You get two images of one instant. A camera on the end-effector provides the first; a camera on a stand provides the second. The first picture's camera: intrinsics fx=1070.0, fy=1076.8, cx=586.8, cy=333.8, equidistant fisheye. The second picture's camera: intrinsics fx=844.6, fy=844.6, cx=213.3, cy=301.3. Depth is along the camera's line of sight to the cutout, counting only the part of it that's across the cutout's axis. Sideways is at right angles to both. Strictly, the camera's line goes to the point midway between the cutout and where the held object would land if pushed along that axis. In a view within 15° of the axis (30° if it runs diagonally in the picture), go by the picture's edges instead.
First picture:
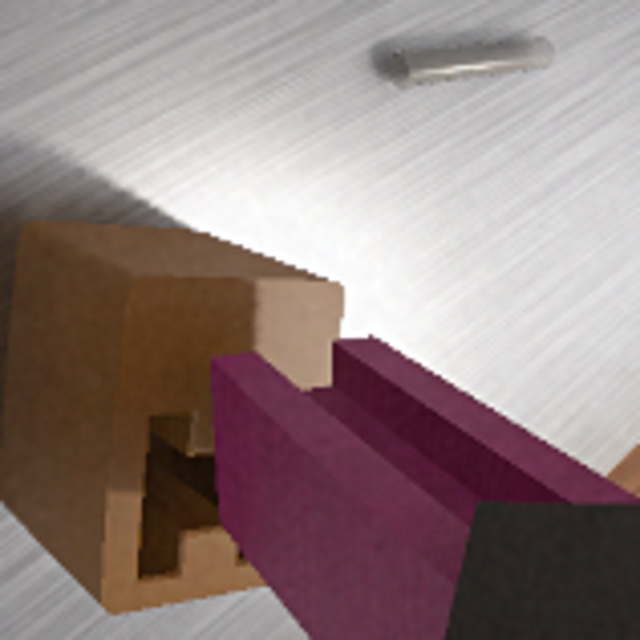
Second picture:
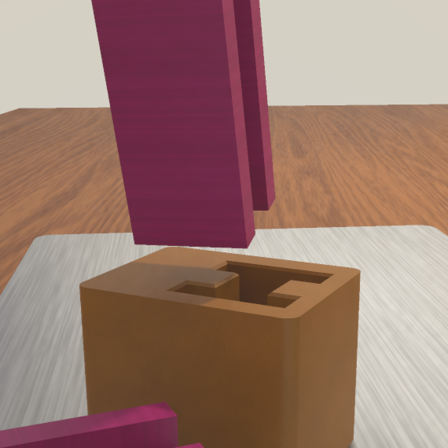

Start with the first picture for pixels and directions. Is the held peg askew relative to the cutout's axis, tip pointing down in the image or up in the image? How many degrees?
Up, 8 degrees
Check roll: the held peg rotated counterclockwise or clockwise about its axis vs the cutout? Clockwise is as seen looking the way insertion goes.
Counterclockwise
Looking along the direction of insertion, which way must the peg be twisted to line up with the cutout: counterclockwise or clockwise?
clockwise
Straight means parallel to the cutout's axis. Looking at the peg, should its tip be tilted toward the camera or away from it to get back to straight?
toward
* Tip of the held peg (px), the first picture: (296, 429)
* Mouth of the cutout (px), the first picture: (216, 492)
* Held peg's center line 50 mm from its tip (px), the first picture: (406, 529)
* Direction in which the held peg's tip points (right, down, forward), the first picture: [-0.60, -0.27, 0.75]
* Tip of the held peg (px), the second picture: (207, 220)
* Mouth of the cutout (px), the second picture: (252, 282)
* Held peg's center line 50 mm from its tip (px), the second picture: (187, 67)
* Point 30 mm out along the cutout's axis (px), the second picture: (252, 186)
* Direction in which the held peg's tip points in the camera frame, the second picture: [0.11, 0.86, 0.50]
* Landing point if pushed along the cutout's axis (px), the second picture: (208, 269)
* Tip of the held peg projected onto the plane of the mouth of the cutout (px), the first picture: (253, 405)
